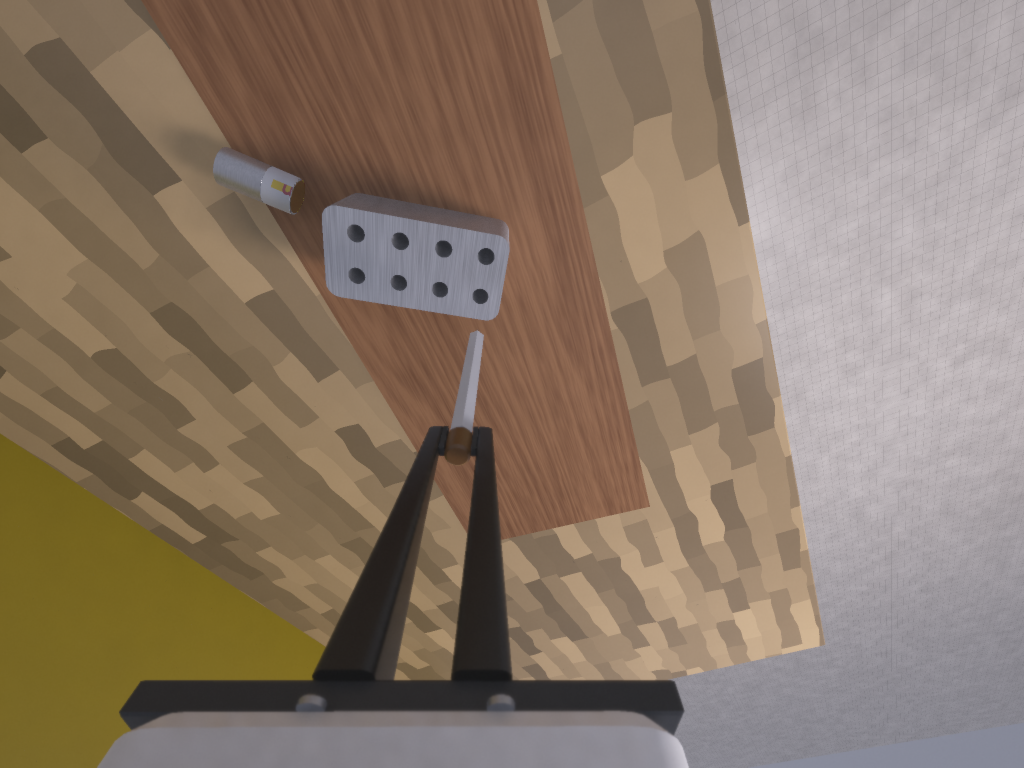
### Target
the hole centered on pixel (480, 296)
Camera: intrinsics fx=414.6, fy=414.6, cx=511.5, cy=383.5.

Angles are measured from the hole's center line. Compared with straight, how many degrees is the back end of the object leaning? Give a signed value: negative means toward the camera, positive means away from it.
-5°

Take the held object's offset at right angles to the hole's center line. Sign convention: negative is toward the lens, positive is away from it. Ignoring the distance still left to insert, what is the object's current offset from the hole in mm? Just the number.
10.5

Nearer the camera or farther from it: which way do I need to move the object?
Nearer the camera.

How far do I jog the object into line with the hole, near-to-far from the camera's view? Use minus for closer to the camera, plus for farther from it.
-10.5 mm

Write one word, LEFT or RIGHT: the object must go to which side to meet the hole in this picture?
LEFT
